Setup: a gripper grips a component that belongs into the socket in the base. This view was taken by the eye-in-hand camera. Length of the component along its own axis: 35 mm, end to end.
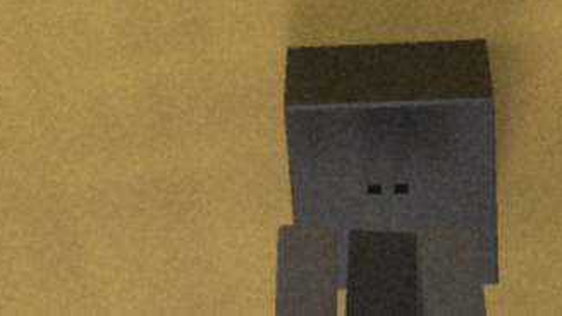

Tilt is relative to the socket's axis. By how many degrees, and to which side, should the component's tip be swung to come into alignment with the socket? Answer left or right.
2 degrees, left
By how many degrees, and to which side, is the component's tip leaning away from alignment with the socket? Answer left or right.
2 degrees, right
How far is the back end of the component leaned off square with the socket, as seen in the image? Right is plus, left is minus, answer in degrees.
-2°
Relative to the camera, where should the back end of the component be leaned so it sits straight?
Away from the camera
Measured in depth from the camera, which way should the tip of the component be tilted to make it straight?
Toward the camera
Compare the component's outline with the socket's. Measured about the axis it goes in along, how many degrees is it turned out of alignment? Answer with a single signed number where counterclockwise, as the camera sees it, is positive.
-6 degrees
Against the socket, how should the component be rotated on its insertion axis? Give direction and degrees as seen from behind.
Anticlockwise 6°
